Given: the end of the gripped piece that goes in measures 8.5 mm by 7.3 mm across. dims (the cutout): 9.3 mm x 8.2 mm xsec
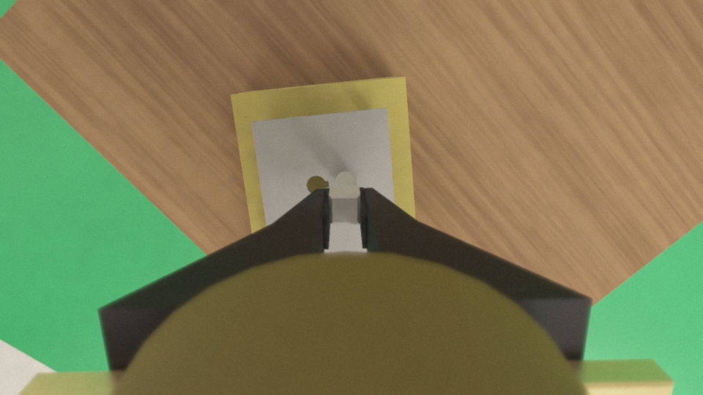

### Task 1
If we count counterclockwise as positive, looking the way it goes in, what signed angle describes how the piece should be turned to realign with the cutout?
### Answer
5°

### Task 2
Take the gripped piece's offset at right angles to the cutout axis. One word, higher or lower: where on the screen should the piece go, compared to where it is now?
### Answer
lower

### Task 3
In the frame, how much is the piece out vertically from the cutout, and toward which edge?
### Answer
2.7 mm, toward the top edge

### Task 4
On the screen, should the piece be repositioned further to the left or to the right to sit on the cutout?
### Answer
It should be repositioned further to the left.

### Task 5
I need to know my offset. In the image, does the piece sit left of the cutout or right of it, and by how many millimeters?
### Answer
Right of it, 11.9 mm

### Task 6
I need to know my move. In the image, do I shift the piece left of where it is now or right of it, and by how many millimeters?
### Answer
Left of it, 11.9 mm
